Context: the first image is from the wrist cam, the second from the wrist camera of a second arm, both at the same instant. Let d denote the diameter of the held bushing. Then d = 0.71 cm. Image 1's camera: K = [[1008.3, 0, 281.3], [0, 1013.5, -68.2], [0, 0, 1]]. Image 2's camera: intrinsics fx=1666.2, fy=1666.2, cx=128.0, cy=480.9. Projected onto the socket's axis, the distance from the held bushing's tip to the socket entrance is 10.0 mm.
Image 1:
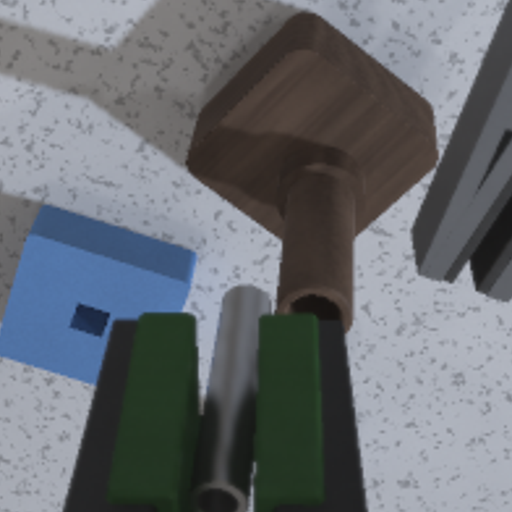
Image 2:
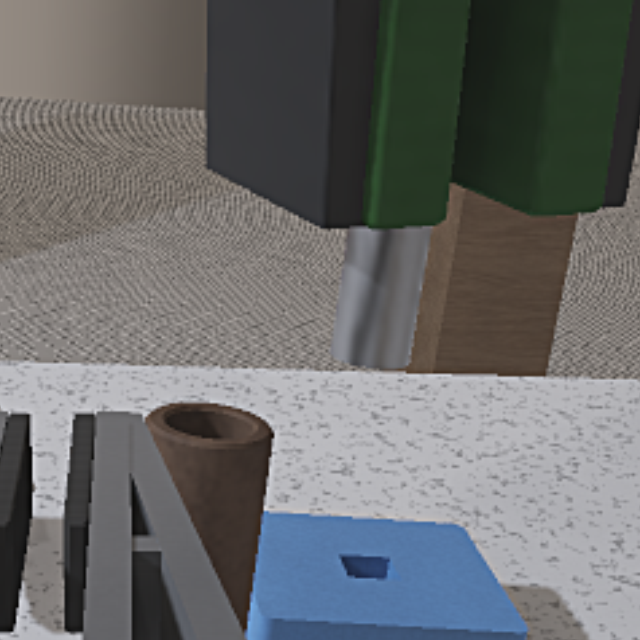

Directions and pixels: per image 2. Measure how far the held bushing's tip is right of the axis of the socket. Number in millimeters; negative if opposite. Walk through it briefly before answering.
Tip at (369, 356), socket at (210, 422)
Gap along the axis ≈ 10.0 mm
Pushed straight in, it lands at (352, 460)
Its miss has a component of 146.7 px right
Scale that way ≈ 10.78 px/mm
Offset = 146.7 / 10.78 = 13.6 mm
Answer: +13.6
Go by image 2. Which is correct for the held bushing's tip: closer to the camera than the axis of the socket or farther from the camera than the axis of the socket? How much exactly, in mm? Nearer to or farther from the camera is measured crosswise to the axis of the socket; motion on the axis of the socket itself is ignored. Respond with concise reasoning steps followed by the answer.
Image 2: tip at (369, 356), socket at (210, 422)
Image 1: tip at (246, 304), socket at (313, 317)
Let g be the gap along the axis, d the offset away from image 2's camera, and s the offset to the right in image 2
s ≈ 13.6 mm
In image 2 it looks 7.5 mm out along the axis: 0.94 g + 0.33 d - 0.02 s = 7.5
In image 1 it looks -9.6 mm across the axis (right is positive): -0.47 d - 0.88 s = -9.6
Solving: g = 10.0 mm, d = -5.0 mm
Answer: closer, 5.0 mm
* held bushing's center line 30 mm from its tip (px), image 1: (219, 495)
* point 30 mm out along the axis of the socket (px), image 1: (303, 491)
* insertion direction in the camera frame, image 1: [0.07, -0.39, 0.92]
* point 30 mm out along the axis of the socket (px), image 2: (249, 103)
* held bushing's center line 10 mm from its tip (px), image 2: (386, 247)
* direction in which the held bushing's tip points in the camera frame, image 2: [-0.10, 0.92, 0.37]
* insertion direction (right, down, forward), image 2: [-0.10, 0.92, 0.37]
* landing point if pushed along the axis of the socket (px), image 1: (253, 256)
